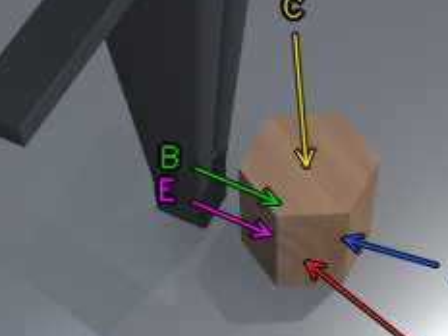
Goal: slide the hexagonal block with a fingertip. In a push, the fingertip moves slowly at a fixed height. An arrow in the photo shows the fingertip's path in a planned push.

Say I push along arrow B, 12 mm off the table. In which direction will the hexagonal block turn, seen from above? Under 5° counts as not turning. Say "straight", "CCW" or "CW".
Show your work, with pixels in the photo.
The push goes from (194, 167) to (277, 202).
In the photo, it goes mostly right.
The center of mass is at (307, 202). Projected to the push's height, it's at (306, 214).
The push's line passes through the center of mass.
Pushing right, through the center of mass, slides it with almost no turn.
Answer: straight
